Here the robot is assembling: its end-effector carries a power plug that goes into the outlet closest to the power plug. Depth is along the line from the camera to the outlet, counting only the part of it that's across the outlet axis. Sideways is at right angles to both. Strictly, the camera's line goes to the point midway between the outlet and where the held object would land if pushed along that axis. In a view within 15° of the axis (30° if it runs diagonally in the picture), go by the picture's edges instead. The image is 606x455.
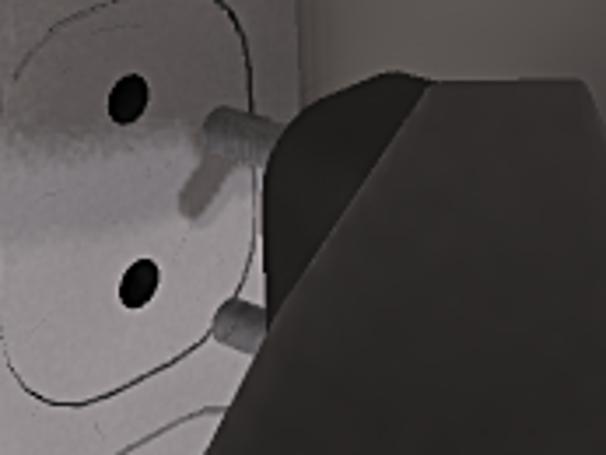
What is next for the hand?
It's lined up and straight, so push it straight in.

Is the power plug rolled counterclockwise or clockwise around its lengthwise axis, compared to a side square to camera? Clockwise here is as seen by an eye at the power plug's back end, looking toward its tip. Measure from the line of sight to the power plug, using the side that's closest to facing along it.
counterclockwise
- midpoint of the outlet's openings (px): (134, 192)
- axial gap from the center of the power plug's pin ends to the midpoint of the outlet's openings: 12 mm
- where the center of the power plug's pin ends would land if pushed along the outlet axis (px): (134, 193)
